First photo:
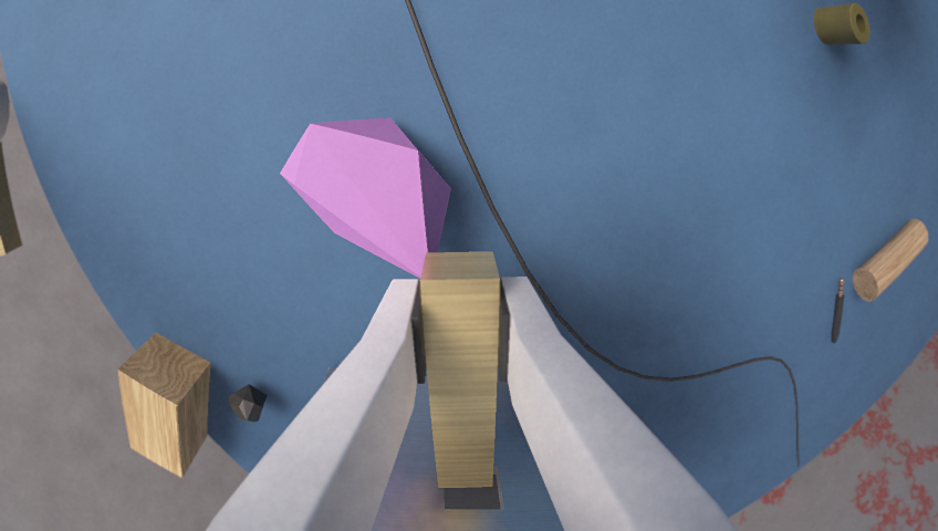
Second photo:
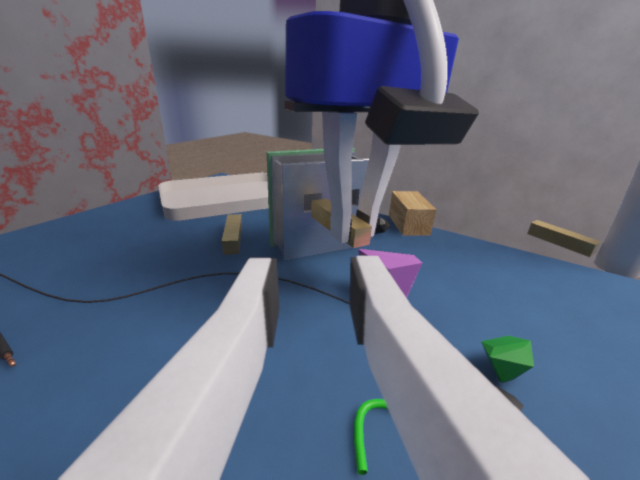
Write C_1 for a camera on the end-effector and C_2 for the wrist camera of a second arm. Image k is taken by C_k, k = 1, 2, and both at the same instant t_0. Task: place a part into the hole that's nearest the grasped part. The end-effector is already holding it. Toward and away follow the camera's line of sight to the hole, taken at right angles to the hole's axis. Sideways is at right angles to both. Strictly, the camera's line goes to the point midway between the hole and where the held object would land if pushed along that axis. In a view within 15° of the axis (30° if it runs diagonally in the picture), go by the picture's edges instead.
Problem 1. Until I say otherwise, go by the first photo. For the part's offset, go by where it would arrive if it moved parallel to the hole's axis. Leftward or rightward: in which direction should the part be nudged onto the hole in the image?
Rightward
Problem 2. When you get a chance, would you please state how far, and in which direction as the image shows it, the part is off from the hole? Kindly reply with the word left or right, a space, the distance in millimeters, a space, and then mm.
left 3.9 mm
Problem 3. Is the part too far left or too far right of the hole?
left
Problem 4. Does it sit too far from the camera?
Yes.
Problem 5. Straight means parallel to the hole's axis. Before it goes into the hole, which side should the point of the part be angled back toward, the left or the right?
It should be angled back toward the left.
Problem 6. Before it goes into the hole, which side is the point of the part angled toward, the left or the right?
It's angled toward the right.
